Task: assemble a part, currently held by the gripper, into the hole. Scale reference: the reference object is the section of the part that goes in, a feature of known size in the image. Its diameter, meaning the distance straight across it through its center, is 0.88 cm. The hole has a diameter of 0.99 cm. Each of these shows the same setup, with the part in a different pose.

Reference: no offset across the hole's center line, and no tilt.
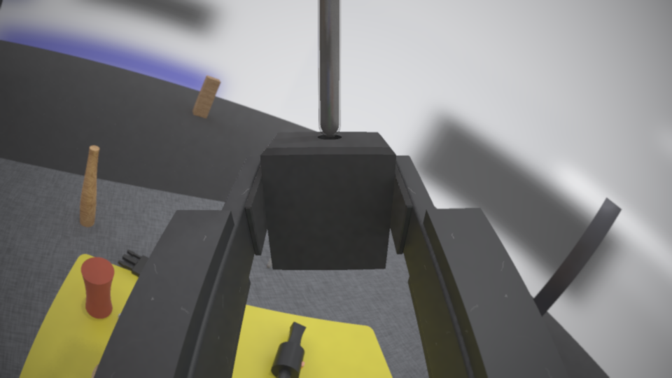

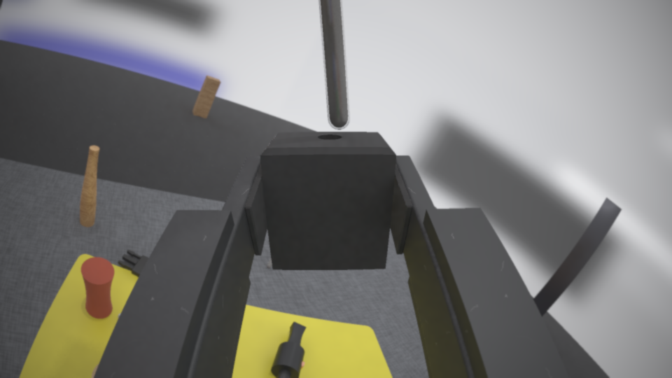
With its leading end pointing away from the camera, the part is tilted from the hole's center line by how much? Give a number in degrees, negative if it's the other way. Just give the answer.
2.0
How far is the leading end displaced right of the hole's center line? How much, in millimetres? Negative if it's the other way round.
4
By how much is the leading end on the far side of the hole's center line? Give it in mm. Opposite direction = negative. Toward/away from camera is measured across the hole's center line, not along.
1
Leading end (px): x=339, y=129
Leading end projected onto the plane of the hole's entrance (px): x=339, y=136
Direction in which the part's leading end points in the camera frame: [0.07, 0.90, 0.43]

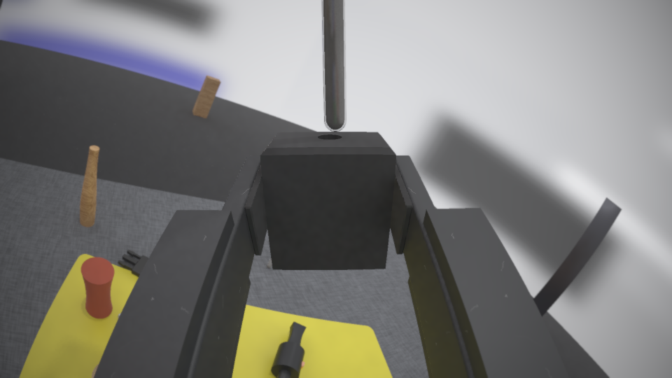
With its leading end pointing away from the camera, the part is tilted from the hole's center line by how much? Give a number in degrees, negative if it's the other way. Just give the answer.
0.3
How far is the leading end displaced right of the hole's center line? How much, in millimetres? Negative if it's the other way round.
2
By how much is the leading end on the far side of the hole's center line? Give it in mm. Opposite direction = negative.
0
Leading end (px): x=335, y=131
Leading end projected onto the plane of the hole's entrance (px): x=335, y=137
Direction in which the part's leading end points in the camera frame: [0.02, 0.91, 0.41]

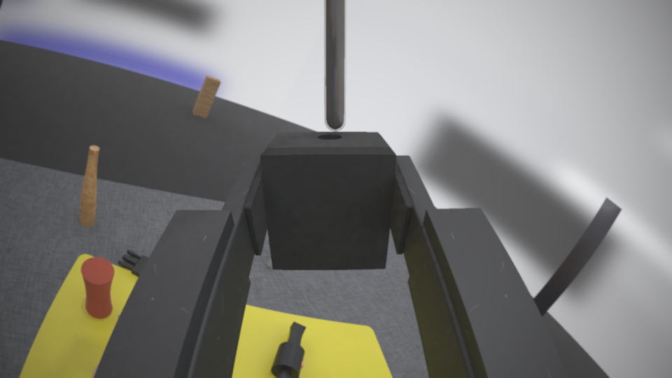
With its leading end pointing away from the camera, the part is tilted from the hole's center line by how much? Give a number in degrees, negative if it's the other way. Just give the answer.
0.0
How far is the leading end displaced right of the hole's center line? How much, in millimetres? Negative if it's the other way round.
2
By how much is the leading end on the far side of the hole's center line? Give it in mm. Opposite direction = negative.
6
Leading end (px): x=335, y=130
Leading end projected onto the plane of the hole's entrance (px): x=335, y=133
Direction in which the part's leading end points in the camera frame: [0.00, 0.92, 0.40]

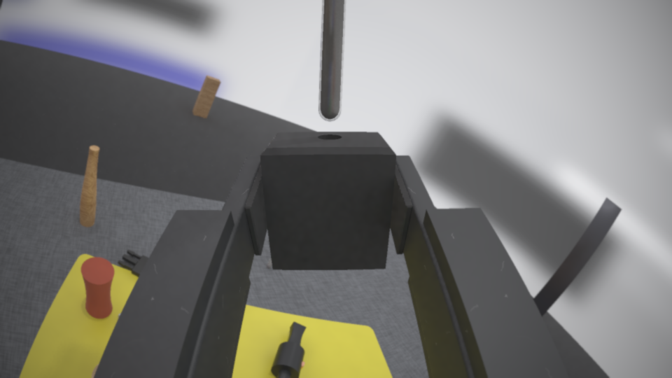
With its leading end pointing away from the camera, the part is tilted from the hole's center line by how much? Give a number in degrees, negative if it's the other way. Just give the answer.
0.7
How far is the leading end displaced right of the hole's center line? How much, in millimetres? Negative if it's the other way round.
0
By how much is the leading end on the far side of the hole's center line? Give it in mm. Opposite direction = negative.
-2
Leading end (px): x=329, y=120
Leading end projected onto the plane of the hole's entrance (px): x=329, y=138
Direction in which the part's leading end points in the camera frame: [-0.04, 0.91, 0.41]

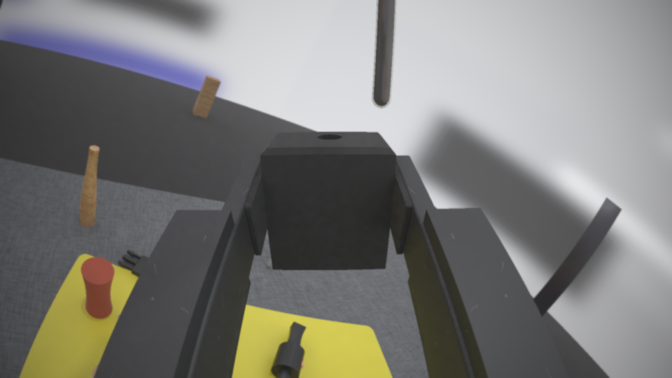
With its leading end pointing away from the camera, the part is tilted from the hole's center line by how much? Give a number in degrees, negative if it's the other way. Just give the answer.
0.6
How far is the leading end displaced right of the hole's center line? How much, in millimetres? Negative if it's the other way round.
22
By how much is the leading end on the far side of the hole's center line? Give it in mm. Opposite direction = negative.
21
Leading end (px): x=380, y=107
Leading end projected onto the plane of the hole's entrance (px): x=379, y=128
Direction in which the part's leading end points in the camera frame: [-0.04, 0.91, 0.41]

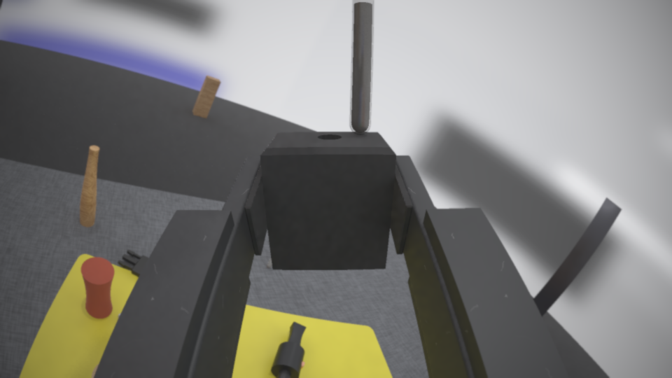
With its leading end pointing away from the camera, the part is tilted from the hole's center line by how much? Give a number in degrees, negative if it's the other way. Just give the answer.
-3.9
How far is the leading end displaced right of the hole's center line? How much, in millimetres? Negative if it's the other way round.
12
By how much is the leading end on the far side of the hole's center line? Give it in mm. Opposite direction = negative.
4
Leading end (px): x=359, y=134
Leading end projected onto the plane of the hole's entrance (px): x=359, y=135
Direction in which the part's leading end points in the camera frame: [-0.02, 0.94, 0.34]

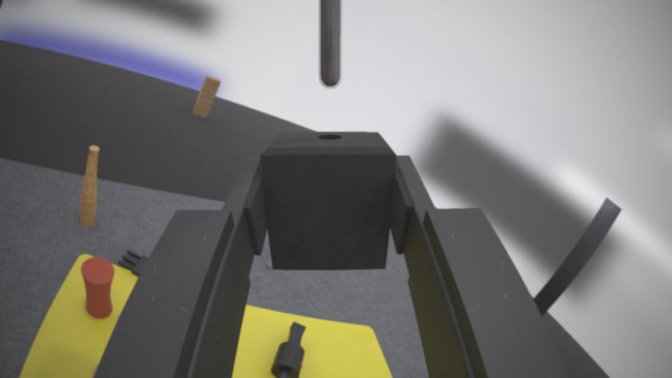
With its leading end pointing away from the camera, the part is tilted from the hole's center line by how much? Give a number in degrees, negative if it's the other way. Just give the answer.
0.0
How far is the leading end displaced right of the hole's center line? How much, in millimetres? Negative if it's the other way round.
0
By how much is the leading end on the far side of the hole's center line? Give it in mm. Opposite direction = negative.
0
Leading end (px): x=330, y=88
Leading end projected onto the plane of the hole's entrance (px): x=330, y=137
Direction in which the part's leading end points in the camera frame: [0.00, 0.92, 0.40]
